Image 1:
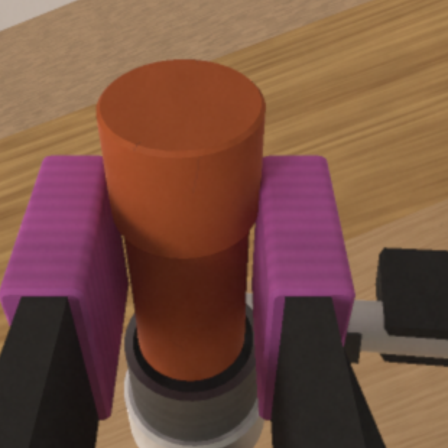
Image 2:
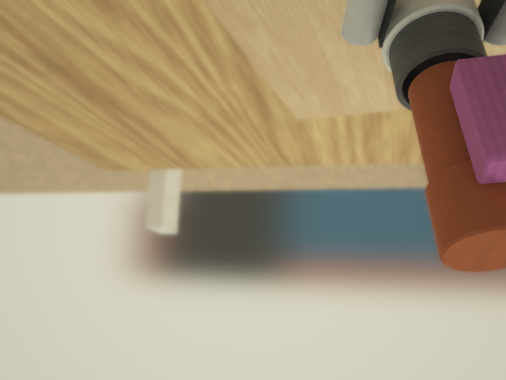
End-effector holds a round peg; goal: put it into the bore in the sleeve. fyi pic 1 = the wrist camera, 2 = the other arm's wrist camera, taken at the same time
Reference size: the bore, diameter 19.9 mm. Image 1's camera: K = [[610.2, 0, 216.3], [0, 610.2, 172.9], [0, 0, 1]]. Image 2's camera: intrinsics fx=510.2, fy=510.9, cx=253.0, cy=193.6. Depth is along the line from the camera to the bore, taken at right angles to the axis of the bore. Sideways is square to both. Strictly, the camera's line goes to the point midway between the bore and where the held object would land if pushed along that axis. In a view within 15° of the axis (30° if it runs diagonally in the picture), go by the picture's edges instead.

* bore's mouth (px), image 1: x=193, y=336
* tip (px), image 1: x=191, y=332
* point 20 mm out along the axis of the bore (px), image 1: x=188, y=256
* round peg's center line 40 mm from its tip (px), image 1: x=182, y=139
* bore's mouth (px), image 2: x=442, y=83
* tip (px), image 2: x=443, y=87
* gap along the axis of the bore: 1.3 mm
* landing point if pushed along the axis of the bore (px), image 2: x=442, y=83
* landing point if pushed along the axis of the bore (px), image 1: x=192, y=337
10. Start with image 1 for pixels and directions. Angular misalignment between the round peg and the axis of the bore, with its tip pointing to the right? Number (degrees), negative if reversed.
-1
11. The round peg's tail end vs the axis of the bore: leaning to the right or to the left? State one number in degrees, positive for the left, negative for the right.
-1
